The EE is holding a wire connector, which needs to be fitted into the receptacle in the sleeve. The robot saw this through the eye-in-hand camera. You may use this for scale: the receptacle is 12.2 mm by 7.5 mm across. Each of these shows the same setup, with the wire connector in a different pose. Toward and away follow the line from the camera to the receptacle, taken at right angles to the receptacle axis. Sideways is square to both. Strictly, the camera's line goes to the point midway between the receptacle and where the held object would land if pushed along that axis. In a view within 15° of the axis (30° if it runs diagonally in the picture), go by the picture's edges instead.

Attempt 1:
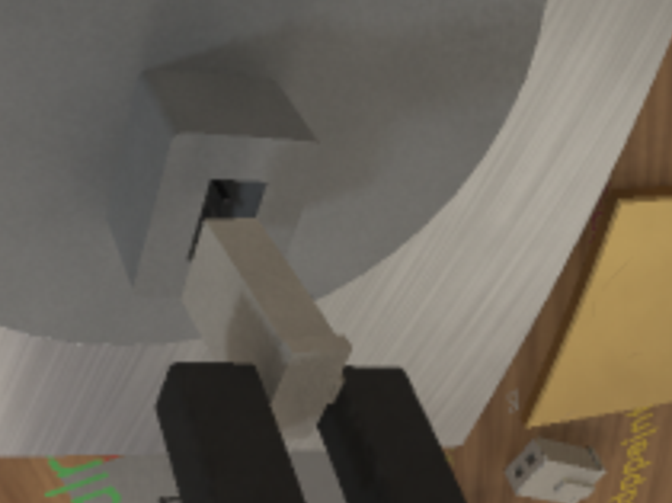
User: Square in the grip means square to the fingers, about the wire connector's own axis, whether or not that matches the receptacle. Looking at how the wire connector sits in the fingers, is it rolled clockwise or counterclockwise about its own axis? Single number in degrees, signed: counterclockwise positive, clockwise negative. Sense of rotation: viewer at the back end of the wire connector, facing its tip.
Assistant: 0.0
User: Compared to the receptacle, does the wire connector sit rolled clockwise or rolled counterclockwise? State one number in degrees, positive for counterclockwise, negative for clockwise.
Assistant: 0.0
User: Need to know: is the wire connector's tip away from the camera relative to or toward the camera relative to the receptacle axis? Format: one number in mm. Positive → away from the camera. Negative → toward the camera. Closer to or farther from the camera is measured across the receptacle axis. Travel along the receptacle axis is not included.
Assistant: -2.8

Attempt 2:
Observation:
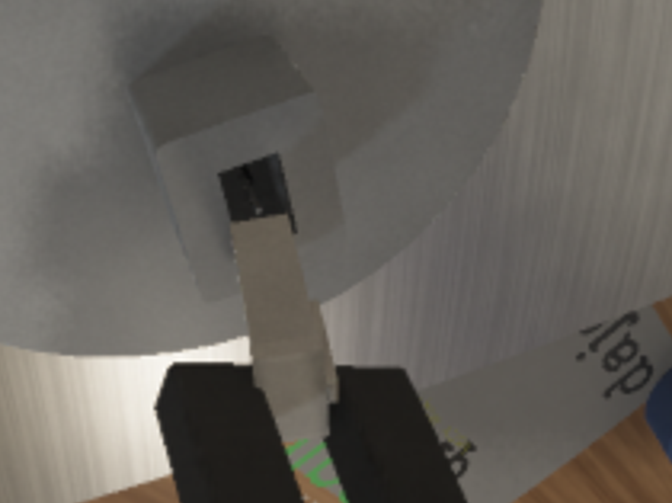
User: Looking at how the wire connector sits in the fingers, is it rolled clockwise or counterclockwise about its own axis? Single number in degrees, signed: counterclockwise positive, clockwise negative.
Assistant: +23.7
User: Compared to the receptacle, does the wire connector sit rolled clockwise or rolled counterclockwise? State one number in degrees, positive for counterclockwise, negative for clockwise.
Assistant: -4.5
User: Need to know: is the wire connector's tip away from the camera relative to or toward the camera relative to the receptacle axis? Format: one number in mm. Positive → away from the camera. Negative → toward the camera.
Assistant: +4.2

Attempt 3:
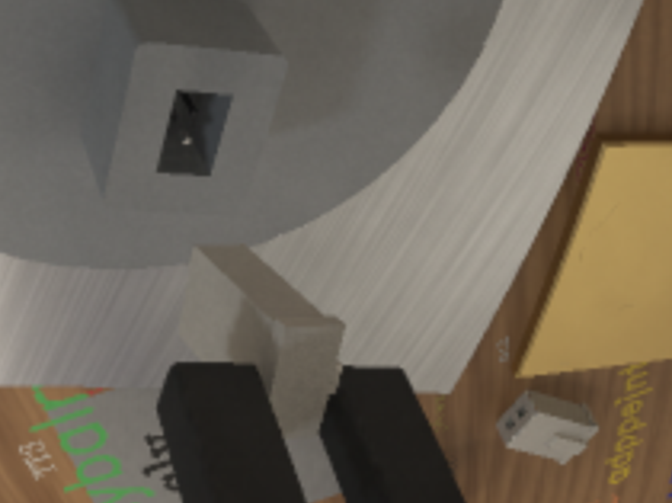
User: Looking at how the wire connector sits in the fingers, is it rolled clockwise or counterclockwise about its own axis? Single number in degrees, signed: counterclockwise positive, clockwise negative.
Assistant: +1.0
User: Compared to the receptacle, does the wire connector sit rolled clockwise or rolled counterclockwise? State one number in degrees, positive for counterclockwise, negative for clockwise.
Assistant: 0.0
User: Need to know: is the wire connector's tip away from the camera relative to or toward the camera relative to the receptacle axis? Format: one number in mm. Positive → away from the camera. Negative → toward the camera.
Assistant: +8.2

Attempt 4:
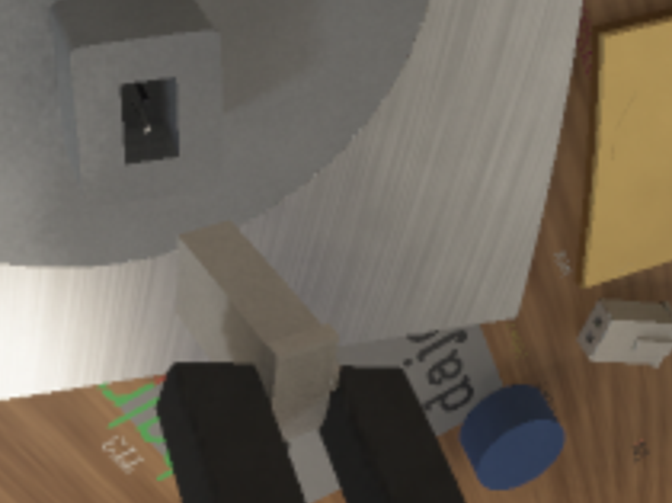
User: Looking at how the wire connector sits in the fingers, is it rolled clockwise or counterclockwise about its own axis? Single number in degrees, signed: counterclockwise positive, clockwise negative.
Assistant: +13.4
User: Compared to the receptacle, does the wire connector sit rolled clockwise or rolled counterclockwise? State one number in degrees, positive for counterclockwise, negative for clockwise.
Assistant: -0.6
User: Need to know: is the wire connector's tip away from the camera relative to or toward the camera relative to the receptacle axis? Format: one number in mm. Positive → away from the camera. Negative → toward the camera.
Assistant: +4.5

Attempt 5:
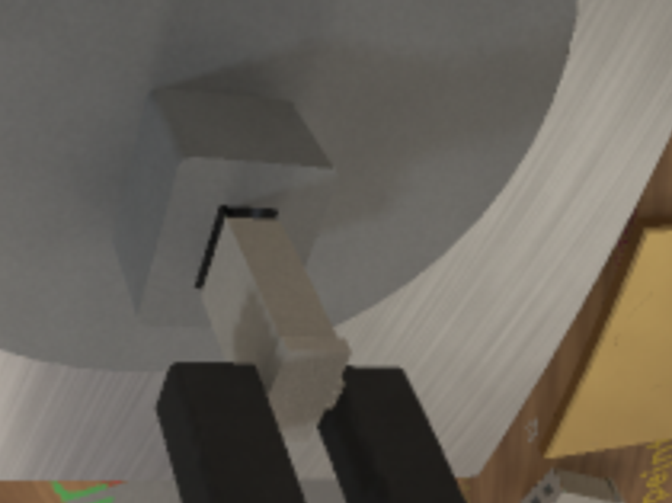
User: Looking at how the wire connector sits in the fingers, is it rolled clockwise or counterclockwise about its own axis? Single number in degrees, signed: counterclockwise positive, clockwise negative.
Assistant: 0.0
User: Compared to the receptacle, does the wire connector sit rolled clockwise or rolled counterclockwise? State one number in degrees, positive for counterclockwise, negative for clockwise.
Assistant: 0.0
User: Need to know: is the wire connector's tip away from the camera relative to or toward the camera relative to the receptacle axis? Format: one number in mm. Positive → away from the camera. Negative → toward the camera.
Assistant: 0.0

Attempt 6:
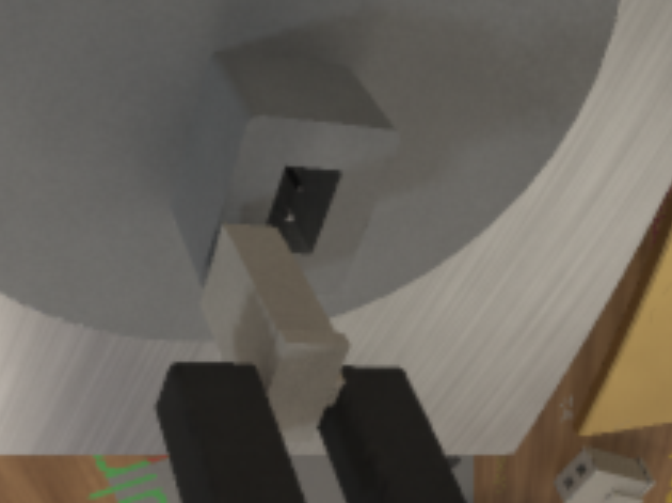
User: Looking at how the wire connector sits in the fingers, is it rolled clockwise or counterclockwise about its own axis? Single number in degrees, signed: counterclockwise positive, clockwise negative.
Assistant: 0.0
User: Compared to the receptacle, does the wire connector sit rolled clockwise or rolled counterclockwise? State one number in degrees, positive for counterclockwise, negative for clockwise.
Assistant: 0.0
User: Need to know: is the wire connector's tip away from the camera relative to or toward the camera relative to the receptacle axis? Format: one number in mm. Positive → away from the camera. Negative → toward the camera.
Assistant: +0.9

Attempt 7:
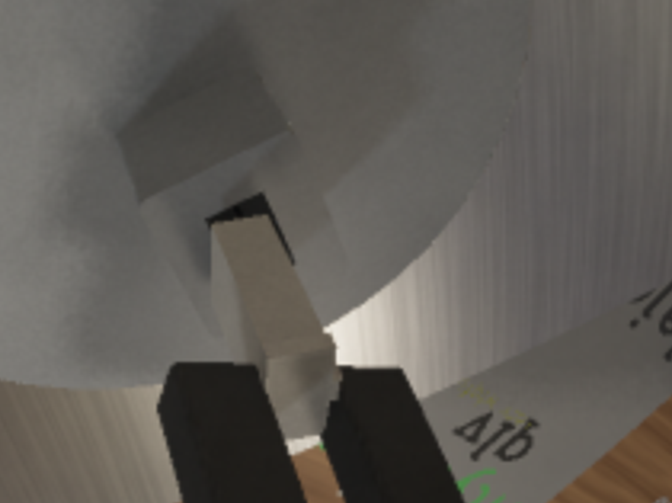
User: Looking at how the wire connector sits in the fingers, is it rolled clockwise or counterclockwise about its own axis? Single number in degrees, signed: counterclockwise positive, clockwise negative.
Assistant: +15.4
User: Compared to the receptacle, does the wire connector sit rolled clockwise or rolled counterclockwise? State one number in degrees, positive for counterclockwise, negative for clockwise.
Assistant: -21.5

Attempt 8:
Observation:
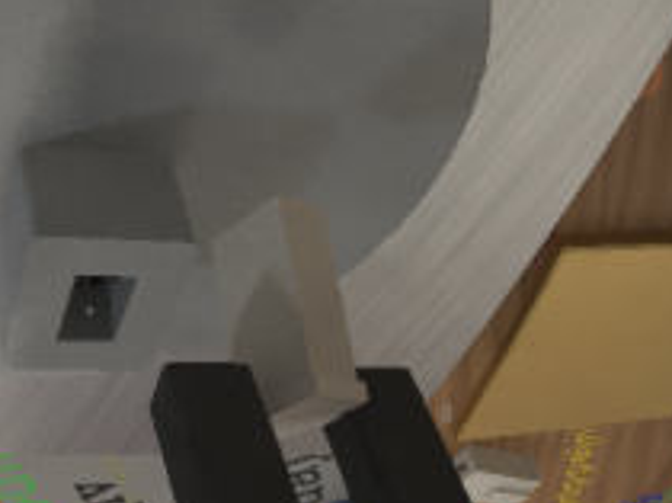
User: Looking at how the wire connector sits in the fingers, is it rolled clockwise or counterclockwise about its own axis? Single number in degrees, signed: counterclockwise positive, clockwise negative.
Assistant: -17.9
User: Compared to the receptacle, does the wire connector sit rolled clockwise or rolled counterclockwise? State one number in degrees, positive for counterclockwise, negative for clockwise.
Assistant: -17.9
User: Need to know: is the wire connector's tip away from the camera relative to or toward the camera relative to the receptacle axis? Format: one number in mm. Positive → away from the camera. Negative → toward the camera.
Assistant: -9.4
